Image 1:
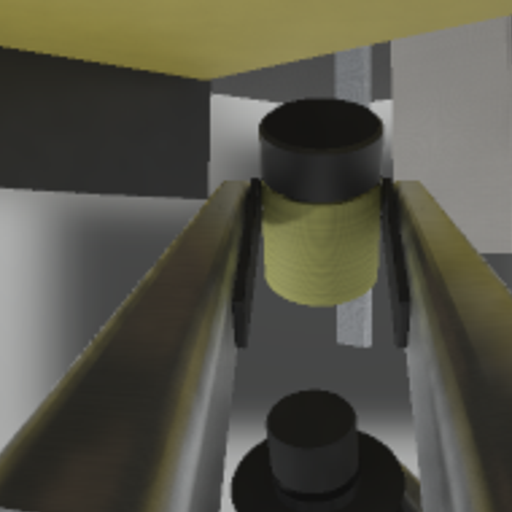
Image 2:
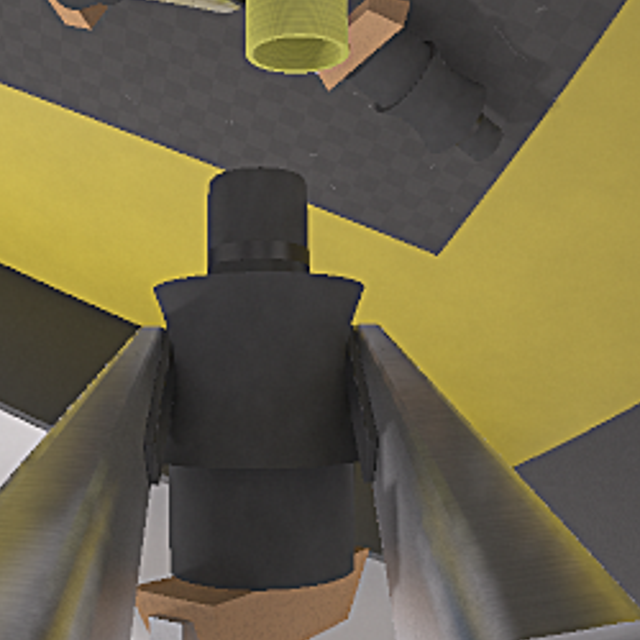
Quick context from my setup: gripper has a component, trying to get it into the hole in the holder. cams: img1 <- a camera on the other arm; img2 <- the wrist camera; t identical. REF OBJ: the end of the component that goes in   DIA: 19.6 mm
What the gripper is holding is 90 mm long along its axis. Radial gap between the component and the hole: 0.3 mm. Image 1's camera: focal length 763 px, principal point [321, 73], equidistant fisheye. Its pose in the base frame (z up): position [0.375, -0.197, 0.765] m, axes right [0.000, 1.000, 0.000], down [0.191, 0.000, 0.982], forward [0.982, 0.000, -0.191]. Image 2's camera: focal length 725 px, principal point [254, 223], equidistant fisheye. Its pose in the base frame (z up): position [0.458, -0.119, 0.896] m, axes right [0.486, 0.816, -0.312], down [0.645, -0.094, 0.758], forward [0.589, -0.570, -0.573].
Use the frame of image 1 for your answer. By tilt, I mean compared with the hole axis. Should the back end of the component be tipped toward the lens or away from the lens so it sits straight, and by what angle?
Away from the lens, 4°
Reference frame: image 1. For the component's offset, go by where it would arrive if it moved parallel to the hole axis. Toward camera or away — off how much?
12.5 mm toward the camera.
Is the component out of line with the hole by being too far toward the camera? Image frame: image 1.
Yes
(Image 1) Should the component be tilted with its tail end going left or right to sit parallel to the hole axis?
Left
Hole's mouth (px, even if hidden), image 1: [321, 270]
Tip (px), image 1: [310, 417]
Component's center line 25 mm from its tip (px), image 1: [318, 491]
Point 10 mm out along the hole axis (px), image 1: [321, 308]
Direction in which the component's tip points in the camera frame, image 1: [-0.06, -0.95, -0.31]
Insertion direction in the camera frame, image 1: [0.00, -0.93, -0.38]
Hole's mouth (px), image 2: [297, 54]
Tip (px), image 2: [257, 182]
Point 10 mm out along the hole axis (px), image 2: [298, 97]
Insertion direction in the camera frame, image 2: [-0.01, -0.99, 0.16]
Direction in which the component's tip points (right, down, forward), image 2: [-0.01, -0.97, 0.25]
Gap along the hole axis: 30.8 mm
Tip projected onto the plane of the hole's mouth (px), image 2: [256, 38]
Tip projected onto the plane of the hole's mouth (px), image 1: [309, 309]
